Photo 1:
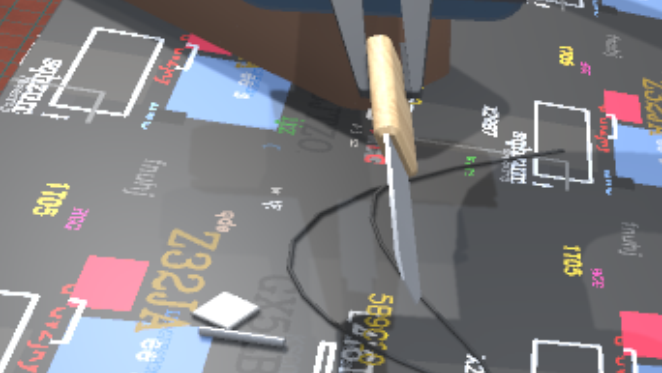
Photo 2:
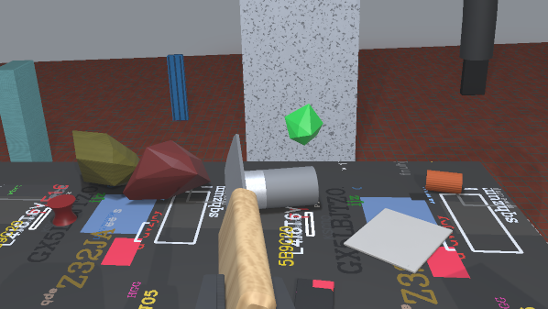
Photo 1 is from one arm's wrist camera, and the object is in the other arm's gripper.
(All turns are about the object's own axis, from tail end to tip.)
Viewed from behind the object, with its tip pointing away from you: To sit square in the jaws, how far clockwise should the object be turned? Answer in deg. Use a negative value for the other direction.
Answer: -14

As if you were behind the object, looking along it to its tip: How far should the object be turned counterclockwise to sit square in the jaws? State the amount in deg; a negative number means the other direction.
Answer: +14

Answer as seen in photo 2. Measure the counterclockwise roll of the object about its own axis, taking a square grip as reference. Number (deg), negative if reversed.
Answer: -14

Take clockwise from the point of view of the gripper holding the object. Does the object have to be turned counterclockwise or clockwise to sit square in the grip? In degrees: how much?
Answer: counterclockwise, 14°
